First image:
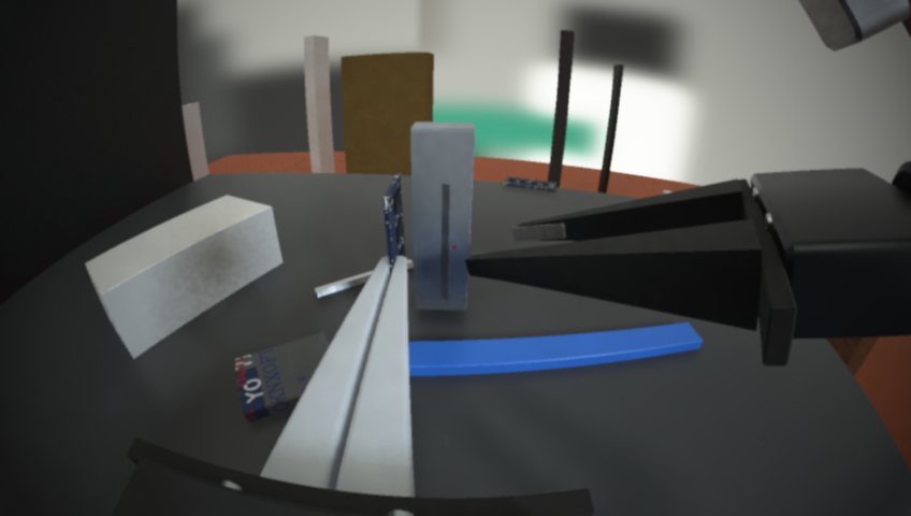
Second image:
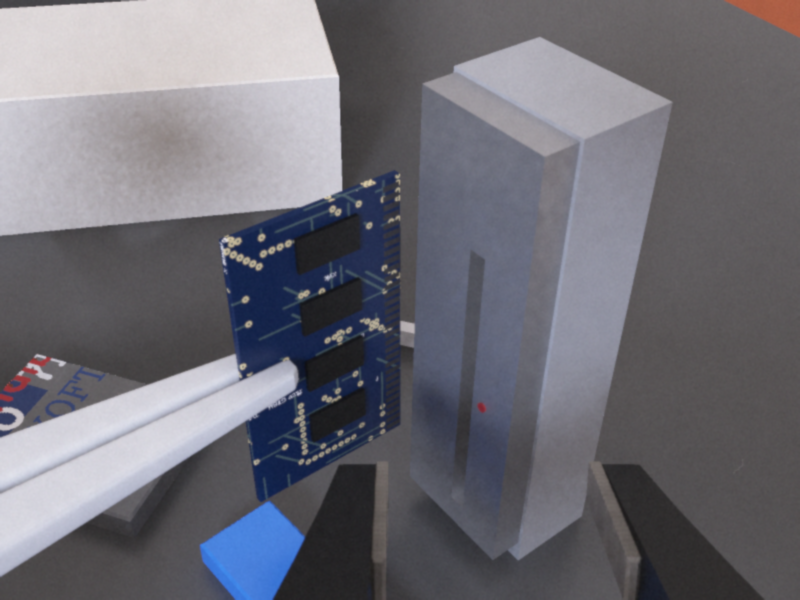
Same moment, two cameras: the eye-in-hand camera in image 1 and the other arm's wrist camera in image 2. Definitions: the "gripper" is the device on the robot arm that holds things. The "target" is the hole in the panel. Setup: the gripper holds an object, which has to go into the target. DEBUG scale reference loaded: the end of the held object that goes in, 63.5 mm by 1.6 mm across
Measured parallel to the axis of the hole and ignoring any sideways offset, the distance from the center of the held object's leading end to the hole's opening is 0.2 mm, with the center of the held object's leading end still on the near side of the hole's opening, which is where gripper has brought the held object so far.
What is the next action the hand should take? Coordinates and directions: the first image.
Move the object 22 mm to the right and 3 mm away from the viewer. Then guide it straight in.
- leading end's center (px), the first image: (402, 234)
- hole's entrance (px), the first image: (444, 246)
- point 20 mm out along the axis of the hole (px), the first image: (443, 266)
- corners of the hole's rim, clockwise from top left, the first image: (441, 184), (449, 184), (447, 300), (440, 299)
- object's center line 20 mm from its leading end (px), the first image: (397, 253)
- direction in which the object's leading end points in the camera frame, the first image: [0.00, -0.48, 0.88]
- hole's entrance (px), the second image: (466, 392)
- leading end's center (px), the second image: (398, 310)
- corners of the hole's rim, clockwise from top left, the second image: (470, 249), (485, 259), (462, 507), (451, 496)
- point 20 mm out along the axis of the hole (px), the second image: (381, 440)
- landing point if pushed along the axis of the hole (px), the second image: (399, 309)
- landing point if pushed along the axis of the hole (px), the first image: (402, 234)
